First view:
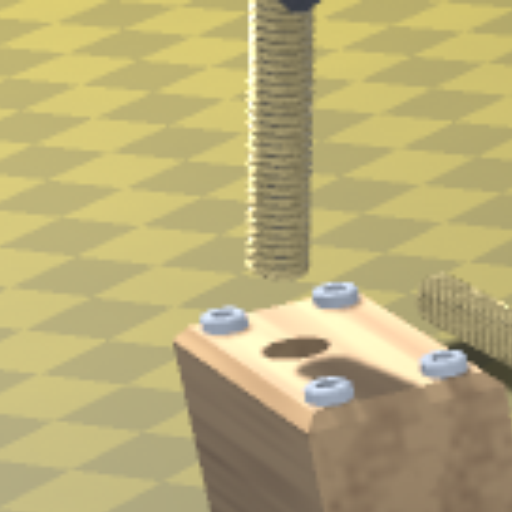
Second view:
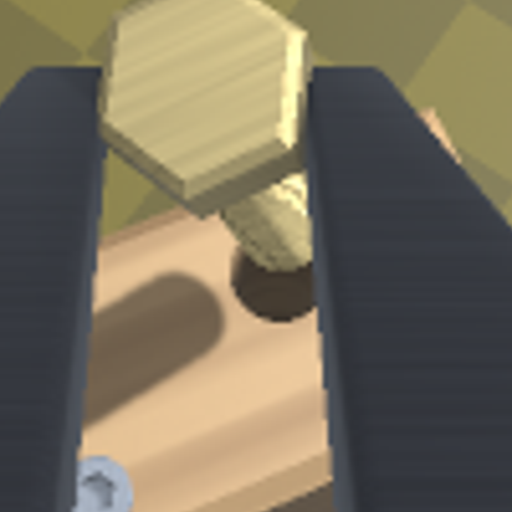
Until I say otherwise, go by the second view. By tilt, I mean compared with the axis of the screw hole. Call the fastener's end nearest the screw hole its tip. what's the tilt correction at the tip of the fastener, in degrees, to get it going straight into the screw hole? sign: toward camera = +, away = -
+12.7°
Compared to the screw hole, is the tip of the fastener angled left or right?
Right.
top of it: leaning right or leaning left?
left
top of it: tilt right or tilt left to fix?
right
